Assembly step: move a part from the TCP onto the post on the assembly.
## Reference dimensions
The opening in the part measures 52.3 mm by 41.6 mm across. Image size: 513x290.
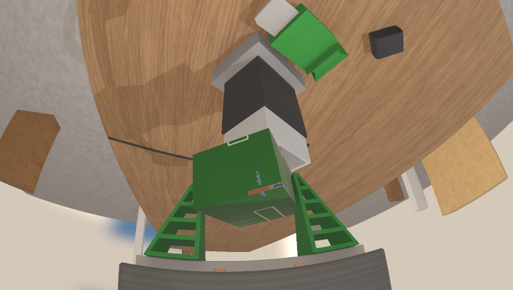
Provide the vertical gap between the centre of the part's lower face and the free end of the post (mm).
8.5 mm
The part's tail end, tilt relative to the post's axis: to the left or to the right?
right
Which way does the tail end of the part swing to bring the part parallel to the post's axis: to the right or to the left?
left
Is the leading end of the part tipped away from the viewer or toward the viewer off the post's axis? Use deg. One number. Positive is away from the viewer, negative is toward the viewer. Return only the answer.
-1
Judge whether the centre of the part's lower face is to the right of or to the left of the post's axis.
left
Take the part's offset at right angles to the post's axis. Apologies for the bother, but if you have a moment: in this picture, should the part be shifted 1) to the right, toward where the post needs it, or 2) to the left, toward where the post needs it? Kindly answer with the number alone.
1
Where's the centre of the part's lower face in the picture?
(247, 163)
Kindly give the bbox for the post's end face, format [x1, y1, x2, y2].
[223, 134, 311, 181]
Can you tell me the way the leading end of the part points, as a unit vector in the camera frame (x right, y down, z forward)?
[-0.16, -0.81, 0.56]
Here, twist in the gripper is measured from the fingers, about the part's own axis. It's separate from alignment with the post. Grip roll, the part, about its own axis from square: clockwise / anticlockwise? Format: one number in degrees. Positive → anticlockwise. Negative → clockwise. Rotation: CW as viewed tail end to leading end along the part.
26
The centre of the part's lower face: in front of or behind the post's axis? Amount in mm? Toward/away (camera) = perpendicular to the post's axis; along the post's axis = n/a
in front, 15.0 mm
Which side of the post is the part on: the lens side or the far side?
the lens side
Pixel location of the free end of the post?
(269, 162)
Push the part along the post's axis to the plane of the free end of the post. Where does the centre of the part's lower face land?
(247, 152)
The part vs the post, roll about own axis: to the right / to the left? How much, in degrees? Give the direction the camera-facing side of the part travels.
right, 23 degrees
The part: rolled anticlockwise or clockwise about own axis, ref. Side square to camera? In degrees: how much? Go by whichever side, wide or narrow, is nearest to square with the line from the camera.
anticlockwise, 18 degrees
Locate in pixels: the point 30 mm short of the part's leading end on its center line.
(254, 208)
